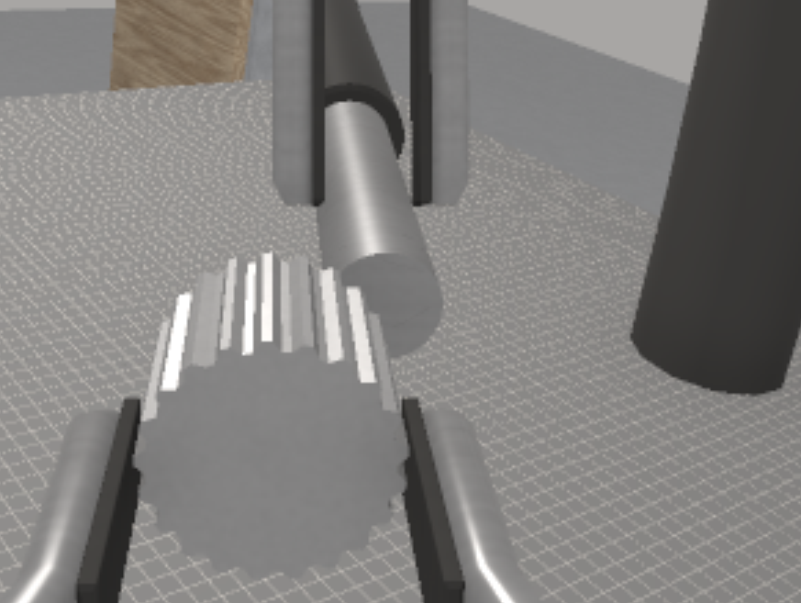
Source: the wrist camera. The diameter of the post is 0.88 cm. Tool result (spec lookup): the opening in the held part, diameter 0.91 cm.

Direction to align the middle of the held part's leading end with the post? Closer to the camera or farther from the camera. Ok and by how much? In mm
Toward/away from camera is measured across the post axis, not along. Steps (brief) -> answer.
Leading end at [271, 360], post at [384, 307]
Gap along the axis ≈ 2.2 mm
Pushed straight on, it lands at [271, 346]
Its miss has a component of 28.1 px farther from the camera
Scale that way ≈ 12.03 px/mm
Offset = 28.1 / 12.03 = 2.3 mm
Final answer: Closer, 2.3 mm
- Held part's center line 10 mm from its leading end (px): [271, 432]
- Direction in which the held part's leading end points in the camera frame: [-0.02, -0.32, 0.95]
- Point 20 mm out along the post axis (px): [415, 453]
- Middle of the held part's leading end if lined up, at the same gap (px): [387, 319]
